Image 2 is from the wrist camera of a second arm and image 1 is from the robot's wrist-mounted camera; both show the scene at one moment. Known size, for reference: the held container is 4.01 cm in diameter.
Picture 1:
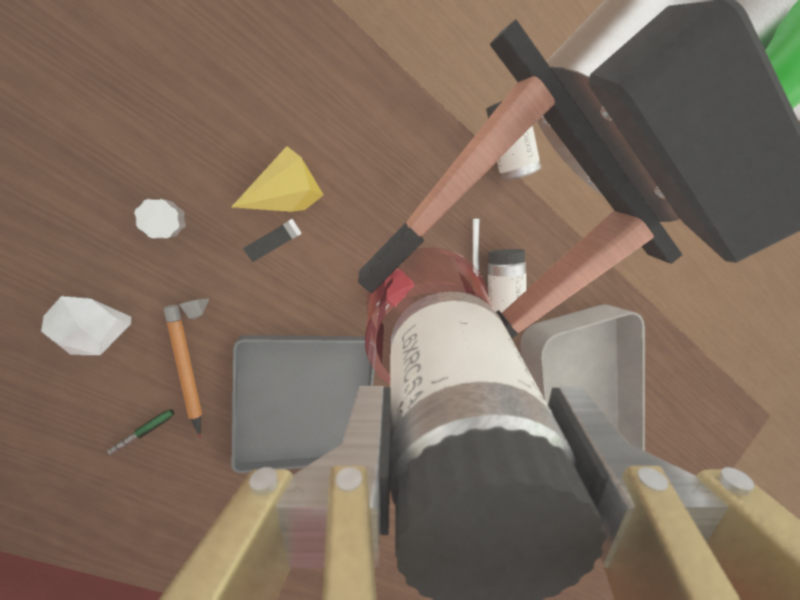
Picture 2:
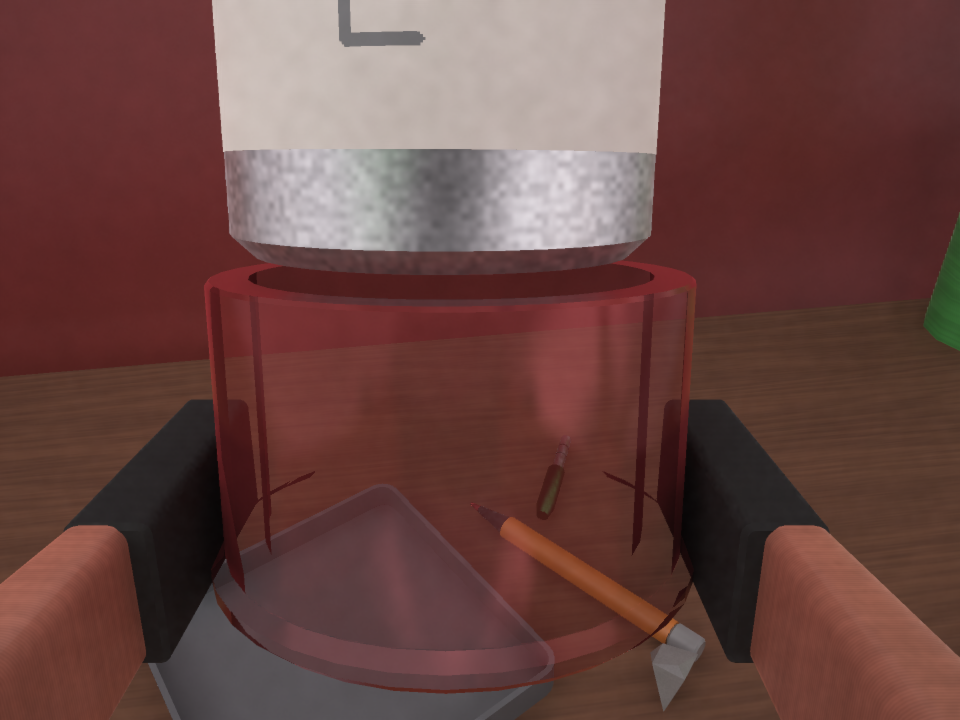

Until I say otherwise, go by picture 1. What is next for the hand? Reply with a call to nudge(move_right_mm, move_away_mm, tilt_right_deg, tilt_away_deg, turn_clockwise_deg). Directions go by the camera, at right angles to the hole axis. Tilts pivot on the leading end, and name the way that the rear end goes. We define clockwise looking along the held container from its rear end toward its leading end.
nudge(-5.2, 2.6, -1, 1, 0)
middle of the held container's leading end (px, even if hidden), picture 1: (446, 340)
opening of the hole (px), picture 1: (433, 344)
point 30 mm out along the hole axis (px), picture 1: (441, 400)
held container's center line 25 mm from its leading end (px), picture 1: (457, 384)
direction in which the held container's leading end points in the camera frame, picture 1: [-0.02, -0.43, 0.90]
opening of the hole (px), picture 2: (453, 272)
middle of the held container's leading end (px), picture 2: (443, 250)
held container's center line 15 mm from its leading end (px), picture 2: (442, 90)
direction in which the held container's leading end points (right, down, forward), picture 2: [-0.01, 0.97, 0.24]
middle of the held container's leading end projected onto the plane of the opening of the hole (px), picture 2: (443, 278)
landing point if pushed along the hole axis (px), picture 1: (445, 336)
